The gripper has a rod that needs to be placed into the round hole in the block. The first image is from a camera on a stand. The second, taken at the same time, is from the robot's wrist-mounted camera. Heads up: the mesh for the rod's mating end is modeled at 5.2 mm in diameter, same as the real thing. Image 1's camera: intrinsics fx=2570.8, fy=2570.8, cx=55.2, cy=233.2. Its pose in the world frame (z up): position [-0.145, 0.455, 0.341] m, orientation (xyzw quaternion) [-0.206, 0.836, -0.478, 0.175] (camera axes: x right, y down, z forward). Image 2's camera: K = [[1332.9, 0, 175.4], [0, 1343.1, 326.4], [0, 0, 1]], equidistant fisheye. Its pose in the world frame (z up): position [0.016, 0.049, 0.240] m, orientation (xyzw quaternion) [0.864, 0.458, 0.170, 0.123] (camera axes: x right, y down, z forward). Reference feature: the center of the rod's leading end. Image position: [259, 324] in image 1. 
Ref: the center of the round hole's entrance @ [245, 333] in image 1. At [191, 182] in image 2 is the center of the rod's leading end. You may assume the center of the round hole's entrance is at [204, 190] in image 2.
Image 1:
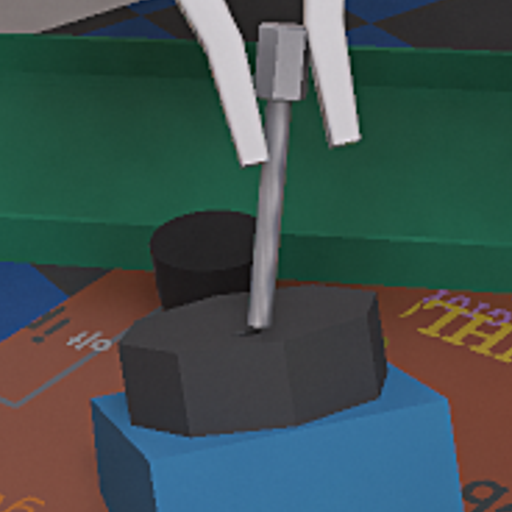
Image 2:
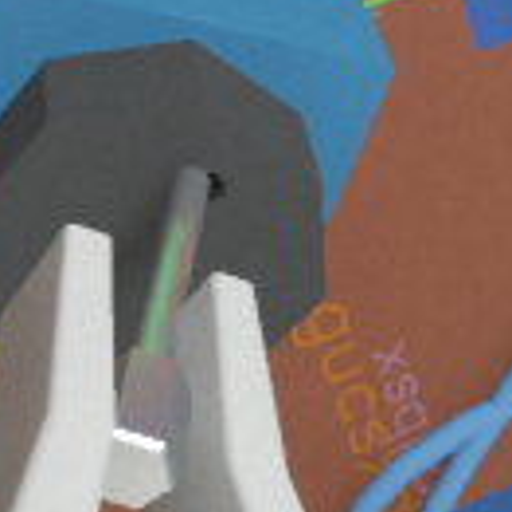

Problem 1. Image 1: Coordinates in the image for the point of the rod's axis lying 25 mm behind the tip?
[270, 207]

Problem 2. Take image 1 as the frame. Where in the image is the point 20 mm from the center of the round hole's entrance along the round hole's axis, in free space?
[231, 240]

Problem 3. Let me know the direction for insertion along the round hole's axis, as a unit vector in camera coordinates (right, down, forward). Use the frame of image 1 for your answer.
[0.16, 0.97, 0.17]

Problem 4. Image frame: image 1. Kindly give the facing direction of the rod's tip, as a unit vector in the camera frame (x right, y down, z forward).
[-0.07, 0.98, 0.17]

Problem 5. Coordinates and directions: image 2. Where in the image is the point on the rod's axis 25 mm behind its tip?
[169, 276]

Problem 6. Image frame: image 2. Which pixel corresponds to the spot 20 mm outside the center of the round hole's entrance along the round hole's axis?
[220, 277]

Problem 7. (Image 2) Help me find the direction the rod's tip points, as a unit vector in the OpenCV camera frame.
[0.12, -0.56, 0.82]

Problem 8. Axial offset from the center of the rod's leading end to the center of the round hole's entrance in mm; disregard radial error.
1.7 mm

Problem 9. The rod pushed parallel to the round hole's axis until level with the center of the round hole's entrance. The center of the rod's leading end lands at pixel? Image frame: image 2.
[190, 176]

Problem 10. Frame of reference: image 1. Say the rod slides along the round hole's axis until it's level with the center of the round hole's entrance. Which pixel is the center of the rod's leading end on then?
[260, 332]

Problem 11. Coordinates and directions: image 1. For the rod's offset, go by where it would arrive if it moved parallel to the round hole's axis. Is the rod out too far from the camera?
No

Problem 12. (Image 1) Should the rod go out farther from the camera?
Yes

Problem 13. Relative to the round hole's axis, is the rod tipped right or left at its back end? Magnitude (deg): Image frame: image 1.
13.5° right

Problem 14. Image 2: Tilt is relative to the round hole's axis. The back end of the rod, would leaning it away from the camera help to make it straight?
Yes

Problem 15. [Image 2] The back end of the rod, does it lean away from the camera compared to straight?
No
